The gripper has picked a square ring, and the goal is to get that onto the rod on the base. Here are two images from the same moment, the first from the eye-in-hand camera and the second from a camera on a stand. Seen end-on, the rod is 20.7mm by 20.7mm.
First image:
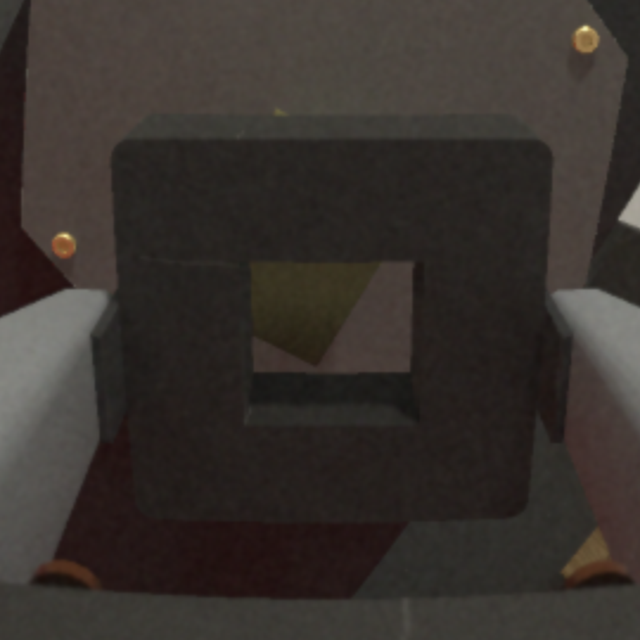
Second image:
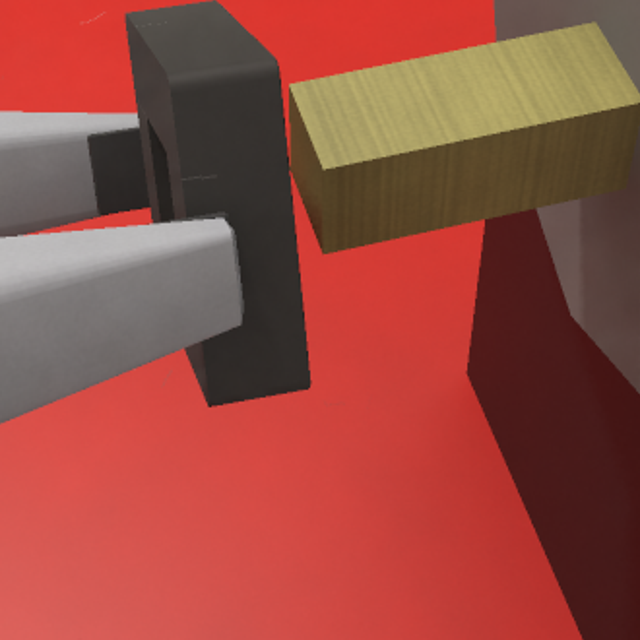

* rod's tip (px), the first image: [289, 283]
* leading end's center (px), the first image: [331, 300]
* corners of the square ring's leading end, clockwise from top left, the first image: [135, 113], [528, 113], [508, 459], [155, 459]
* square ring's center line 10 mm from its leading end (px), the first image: [331, 328]
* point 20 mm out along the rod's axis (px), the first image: [284, 343]
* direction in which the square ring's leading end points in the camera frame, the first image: [0.00, -0.16, 0.99]
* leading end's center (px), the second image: [260, 184]
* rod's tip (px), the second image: [305, 170]
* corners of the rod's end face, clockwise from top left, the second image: [288, 84], [323, 169], [322, 254], [290, 170]
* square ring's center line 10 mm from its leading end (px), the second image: [200, 193]
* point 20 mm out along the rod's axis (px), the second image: [190, 194]
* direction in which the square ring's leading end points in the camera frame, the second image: [0.98, -0.16, 0.14]
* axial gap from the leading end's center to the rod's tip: 9.0 mm
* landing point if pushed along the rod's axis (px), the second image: [313, 173]
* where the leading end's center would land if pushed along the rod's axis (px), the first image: [331, 275]
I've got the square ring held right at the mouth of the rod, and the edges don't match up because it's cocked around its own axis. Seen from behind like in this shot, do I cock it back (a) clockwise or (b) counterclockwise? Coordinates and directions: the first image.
a
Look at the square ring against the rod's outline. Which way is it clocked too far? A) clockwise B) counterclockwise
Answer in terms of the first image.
B
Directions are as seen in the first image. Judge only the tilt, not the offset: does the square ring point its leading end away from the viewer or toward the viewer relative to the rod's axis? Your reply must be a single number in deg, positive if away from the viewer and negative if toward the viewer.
3
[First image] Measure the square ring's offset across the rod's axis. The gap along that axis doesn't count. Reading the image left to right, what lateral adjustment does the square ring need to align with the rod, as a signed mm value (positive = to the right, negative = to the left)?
-6.2 mm
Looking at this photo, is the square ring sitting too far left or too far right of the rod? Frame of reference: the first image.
It's sitting too far right.
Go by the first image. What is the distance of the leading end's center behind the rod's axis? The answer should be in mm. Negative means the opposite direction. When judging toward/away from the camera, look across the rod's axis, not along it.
-1.5
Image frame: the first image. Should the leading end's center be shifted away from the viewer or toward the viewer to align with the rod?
away
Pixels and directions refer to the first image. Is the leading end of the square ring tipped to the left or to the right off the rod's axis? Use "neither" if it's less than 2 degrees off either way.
neither
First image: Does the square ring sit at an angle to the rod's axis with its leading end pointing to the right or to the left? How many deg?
1 degree right
